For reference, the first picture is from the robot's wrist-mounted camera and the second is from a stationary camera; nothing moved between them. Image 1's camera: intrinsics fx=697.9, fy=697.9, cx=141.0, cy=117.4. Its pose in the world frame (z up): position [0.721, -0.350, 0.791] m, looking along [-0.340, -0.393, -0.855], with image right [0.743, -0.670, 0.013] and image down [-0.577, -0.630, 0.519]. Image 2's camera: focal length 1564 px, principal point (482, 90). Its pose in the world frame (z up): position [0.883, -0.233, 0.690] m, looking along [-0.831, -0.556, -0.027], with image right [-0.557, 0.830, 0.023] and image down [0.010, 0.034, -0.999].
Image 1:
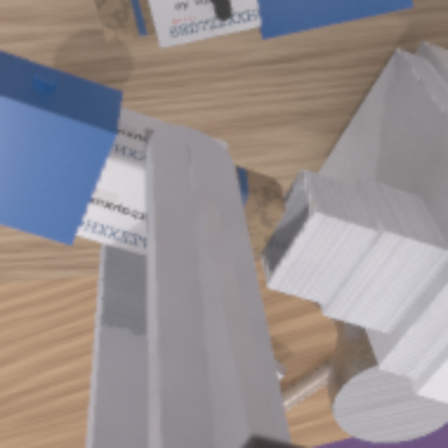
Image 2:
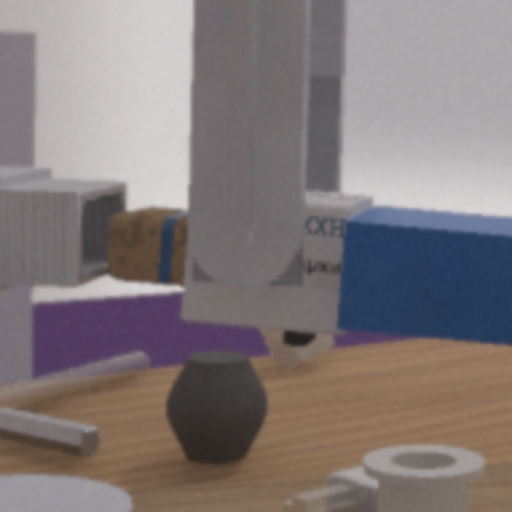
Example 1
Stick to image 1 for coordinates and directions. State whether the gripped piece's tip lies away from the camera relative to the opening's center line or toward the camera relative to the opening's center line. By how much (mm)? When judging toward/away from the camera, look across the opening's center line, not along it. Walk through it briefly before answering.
Image 1: tip at (267, 223), opening at (283, 227)
Image 2: tip at (124, 241), opening at (104, 232)
Let g be the gap along the axis, d the offset away from image 1's camera, and s the offset downward in image 1
s ≈ 0.1 mm
In image 1 it looks 4.3 mm out along the axis: 0.91 g + 0.42 d = 4.3
In image 2 it looks 1.7 mm across the axis (down is positive): 0.74 d - 0.67 s = 1.7
Solving: g = 3.6 mm, d = 2.4 mm
=> 2.4 mm away
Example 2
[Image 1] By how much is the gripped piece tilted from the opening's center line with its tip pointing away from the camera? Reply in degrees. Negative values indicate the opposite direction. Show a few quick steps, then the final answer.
If it were straight, the gripped piece would be seen about 66° from end-on
It's seen about 70° from end-on
Its rear end leans 70 - 66 = 4° away from the camera, so its tip points toward the camera
=> -4
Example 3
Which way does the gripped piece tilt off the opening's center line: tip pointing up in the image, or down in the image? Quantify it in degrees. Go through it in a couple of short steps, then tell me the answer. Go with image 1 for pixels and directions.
Tip at (267, 223)
50 mm back along its center line: (83, 164)
If it were straight, that would be at (83, 167)
The difference has a component of 2.6 px up in the image
At about 4.07 px/mm, that's 2.6 / 4.07 = 0.6 mm
Its rear end leans asin(0.6 / 50) = 1° that way, so its tip points down in the image
=> 1° down
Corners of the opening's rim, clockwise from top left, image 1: (298, 178), (309, 213), (268, 276), (260, 240)
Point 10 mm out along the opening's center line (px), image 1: (248, 216)
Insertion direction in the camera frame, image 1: [0.93, 0.30, 0.20]
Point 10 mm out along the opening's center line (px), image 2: (153, 234)
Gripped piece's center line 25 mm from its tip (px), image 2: (249, 253)
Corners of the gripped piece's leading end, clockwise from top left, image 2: (110, 216), (142, 207), (137, 265), (105, 277)
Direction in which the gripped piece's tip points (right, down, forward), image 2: [-0.99, -0.08, 0.10]
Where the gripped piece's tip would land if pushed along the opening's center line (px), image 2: (106, 240)
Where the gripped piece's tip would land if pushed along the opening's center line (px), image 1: (279, 226)
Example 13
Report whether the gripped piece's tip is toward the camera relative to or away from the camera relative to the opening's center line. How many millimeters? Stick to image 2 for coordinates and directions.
1.7 mm away
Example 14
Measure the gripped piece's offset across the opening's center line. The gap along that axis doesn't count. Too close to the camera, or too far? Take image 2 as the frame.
Too far.
